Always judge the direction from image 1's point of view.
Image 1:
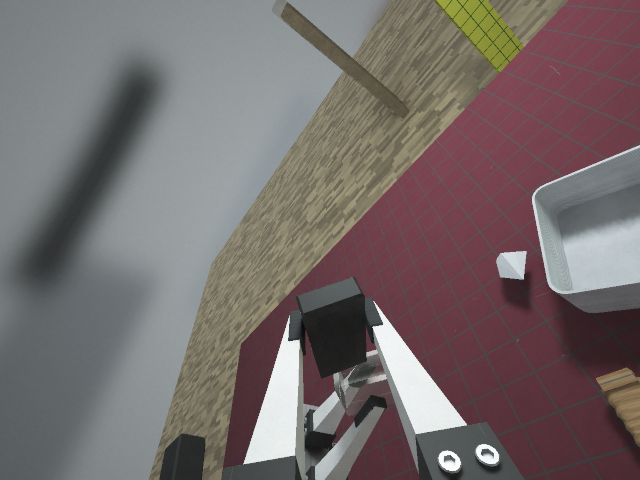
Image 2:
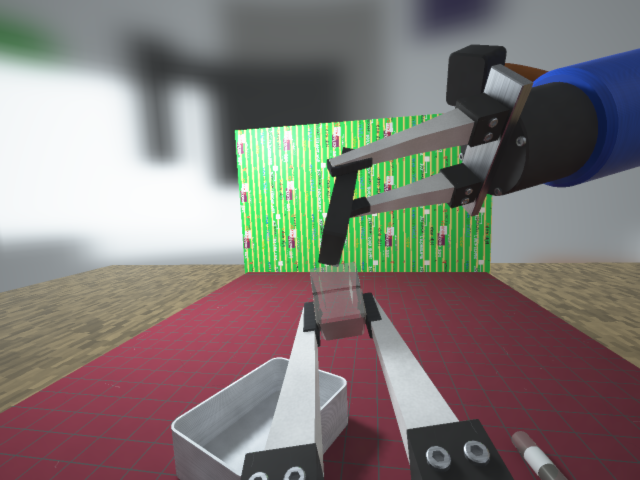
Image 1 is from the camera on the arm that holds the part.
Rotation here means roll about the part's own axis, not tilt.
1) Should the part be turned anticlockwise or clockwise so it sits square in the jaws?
clockwise
